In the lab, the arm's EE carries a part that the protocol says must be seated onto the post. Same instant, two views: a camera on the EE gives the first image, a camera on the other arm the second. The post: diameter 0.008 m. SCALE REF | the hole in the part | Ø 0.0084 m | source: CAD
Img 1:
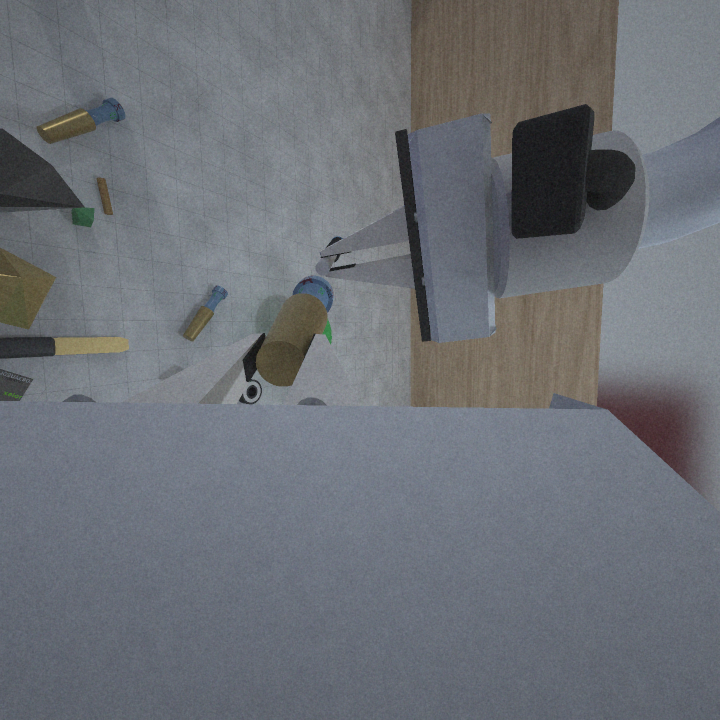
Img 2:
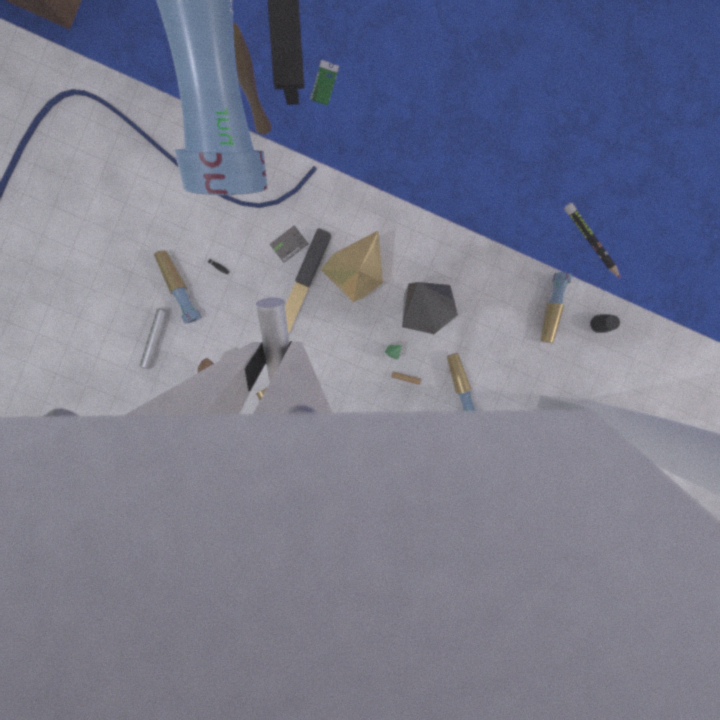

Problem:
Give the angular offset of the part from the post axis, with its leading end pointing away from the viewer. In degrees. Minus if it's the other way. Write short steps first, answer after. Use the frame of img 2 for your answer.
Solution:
Leading end at [227, 188]
30 mm back along its center line: [198, 21]
If it were straight, that would be at [196, 22]
The difference has a component of 2.4 px toward the viewer
At about 1.62 px/mm, that's 2.4 / 1.62 = 1.5 mm
Its rear end leans asin(1.5 / 30) = 3° that way, so its leading end points away from the viewer
=> 3

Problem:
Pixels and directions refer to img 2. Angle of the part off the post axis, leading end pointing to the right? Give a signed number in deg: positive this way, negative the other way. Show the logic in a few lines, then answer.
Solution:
Leading end at [227, 188]
30 mm back along its center line: [198, 21]
If it were straight, that would be at [196, 22]
The difference has a component of 2.2 px to the right
At about 5.4 px/mm, that's 2.2 / 5.4 = 0.4 mm
Its rear end leans asin(0.4 / 30) = 1° that way, so its leading end points to the left
=> -1

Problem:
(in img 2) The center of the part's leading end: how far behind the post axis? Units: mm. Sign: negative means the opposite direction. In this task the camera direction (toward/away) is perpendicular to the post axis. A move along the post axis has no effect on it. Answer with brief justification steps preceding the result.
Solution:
Img 2: leading end at [227, 188], post at [270, 302]
Img 1: leading end at [314, 295], post at [322, 268]
Let g be the gap along the axis, d the offset away from img 2's camera, and s the offset to the right in img 2
s ≈ -6.2 mm
In img 2 it looks 28.6 mm out along the axis: 0.93 g + 0.36 d + 0.01 s = 28.6
In img 1 it looks 13.1 mm out along the axis: 0.24 g + 0.86 d - 0.44 s = 13.1
Solving: g = 29.3 mm, d = 3.9 mm
=> 3.9
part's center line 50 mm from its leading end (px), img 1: [299, 326]
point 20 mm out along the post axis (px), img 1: [317, 276]
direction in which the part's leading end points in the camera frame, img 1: [-0.01, -0.41, 0.91]
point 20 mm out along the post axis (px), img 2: [259, 229]
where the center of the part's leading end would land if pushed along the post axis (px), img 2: [247, 299]
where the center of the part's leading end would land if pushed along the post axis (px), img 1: [321, 281]

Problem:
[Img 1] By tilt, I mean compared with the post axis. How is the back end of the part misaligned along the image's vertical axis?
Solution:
Tilted up
